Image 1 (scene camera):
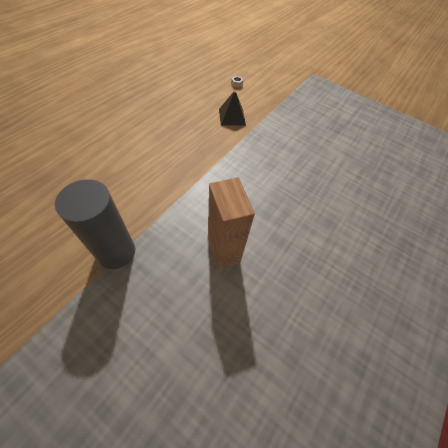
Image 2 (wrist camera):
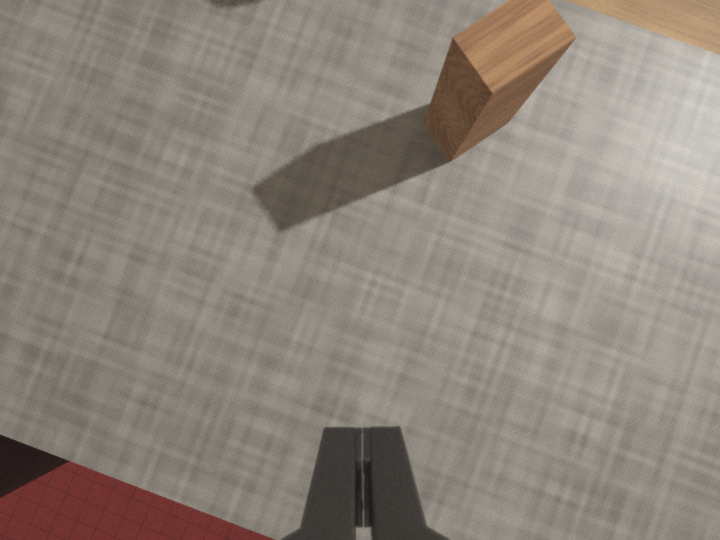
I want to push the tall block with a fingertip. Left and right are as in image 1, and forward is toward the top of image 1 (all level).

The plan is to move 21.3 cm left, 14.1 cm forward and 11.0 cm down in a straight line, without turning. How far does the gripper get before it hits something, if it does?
About 11.8 cm
